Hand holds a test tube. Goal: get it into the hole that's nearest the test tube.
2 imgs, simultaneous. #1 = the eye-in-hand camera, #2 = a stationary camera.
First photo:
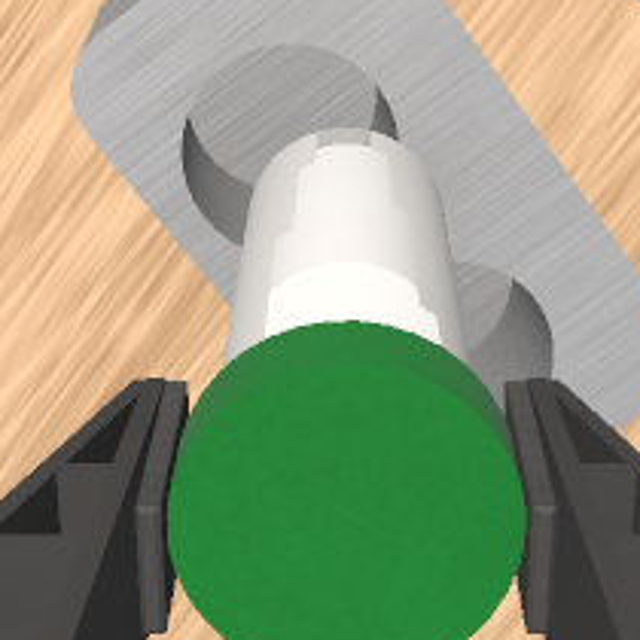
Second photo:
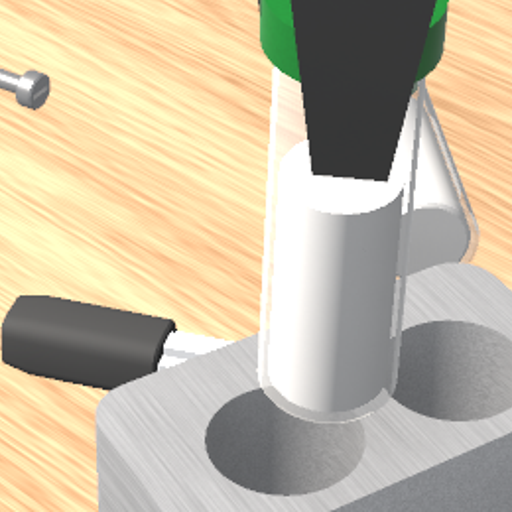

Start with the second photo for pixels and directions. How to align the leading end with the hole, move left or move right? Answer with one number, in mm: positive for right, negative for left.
-7.3

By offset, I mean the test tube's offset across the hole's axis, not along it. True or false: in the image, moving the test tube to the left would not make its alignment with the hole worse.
True

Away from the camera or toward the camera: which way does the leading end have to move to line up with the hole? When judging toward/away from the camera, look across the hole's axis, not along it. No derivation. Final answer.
toward

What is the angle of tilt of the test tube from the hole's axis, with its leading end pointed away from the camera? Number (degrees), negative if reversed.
4

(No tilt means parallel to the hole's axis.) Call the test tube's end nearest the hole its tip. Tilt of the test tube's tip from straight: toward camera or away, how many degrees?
Away, 4°

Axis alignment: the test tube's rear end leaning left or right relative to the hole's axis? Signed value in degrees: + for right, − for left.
2

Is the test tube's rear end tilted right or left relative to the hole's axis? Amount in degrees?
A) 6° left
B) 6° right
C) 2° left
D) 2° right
D
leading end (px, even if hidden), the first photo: [346, 221]
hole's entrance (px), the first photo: [290, 153]
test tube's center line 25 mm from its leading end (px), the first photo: [346, 288]
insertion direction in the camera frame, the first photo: [-0.07, -0.37, 0.93]
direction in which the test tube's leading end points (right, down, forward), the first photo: [0.00, -0.41, 0.91]
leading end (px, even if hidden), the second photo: [327, 376]
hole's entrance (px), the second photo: [285, 438]
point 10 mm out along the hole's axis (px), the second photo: [285, 394]
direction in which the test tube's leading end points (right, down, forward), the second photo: [-0.05, 0.87, 0.48]
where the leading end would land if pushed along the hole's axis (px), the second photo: [326, 416]
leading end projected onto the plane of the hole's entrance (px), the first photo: [341, 202]

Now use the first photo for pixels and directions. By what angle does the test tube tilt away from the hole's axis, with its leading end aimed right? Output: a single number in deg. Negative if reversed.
4

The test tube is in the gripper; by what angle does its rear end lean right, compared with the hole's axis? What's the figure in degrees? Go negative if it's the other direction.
-4

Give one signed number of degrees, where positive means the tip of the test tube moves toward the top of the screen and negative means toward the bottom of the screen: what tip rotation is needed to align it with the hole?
-2

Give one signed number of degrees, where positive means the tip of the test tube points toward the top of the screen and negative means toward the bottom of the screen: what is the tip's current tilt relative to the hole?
2
